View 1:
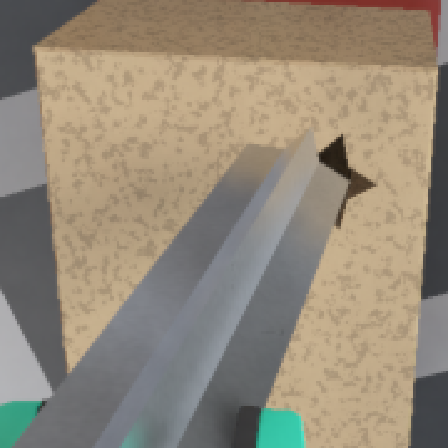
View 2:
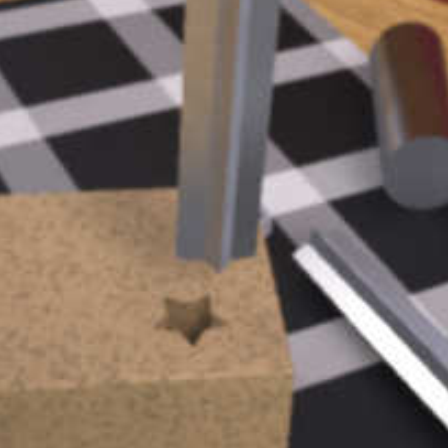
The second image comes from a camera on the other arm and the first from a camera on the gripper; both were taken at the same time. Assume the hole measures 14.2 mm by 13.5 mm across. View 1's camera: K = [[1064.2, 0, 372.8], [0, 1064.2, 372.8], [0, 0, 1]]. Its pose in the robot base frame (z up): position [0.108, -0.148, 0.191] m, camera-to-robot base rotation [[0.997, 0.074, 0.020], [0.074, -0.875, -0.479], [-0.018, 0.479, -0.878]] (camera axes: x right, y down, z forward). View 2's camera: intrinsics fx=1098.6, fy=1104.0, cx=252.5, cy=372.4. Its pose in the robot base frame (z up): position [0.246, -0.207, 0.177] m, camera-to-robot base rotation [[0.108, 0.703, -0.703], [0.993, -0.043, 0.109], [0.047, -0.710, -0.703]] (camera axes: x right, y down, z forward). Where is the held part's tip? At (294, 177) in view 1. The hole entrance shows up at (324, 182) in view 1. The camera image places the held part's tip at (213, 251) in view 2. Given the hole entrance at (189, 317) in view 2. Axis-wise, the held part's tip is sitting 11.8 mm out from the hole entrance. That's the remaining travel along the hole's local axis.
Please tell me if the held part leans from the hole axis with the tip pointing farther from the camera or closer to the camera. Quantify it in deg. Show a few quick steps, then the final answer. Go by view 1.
If it were straight, the held part would be seen about 19° from end-on
It's seen about 18° from end-on
Its back end leans 19 - 18 = 1° closer to the camera, so its tip points farther from the camera
Final answer: farther, 1°
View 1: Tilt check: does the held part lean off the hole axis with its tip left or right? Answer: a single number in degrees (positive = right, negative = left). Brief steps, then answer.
Tip at (294, 177)
50 mm back along its center line: (207, 335)
If it were straight, that would be at (246, 360)
The difference has a component of 43.3 px left
At about 11.66 px/mm, that's 43.3 / 11.66 = 3.7 mm
Its back end leans asin(3.7 / 50) = 4° that way, so its tip points right
Final answer: 4
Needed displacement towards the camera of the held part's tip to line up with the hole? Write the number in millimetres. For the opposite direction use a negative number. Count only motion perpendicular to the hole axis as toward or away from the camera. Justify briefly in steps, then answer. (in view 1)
View 1: tip at (294, 177), hole at (324, 182)
View 2: tip at (213, 251), hole at (189, 317)
Let g be the gap along the axis, d the offset away from view 1's camera, and s the offset to the right in view 1
s ≈ -4.1 mm
In view 1 it looks 0.2 mm out along the axis: 0.32 g + 0.95 d + 0.04 s = 0.2
In view 2 it looks 11.3 mm out along the axis: 0.74 g + 0.06 d - 0.67 s = 11.3
Solving: g = 11.9 mm, d = -3.6 mm
Final answer: -3.6
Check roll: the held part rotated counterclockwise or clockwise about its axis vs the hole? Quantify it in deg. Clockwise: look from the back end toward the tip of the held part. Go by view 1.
counterclockwise, 1°
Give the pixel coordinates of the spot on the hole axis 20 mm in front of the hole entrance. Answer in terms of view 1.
(315, 234)
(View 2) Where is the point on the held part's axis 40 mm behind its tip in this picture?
(229, 25)
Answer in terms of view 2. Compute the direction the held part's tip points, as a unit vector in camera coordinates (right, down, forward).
[-0.08, 0.76, 0.65]
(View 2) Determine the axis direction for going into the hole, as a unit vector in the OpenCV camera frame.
[-0.05, 0.71, 0.70]
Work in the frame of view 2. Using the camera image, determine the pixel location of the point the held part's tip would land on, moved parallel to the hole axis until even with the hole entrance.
(212, 304)
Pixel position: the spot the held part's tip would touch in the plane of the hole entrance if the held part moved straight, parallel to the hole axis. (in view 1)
(301, 150)
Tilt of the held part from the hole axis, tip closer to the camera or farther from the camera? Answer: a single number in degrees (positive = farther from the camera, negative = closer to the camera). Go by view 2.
-4
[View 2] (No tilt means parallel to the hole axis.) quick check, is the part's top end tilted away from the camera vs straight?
yes
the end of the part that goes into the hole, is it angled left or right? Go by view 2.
left
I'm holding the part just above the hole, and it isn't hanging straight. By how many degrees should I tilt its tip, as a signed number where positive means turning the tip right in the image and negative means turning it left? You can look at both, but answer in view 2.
2°
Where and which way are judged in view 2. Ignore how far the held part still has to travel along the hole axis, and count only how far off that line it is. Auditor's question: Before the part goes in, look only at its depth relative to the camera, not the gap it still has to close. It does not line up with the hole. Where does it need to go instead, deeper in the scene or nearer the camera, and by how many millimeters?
Nearer the camera, 3.8 mm
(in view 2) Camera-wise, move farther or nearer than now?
Nearer
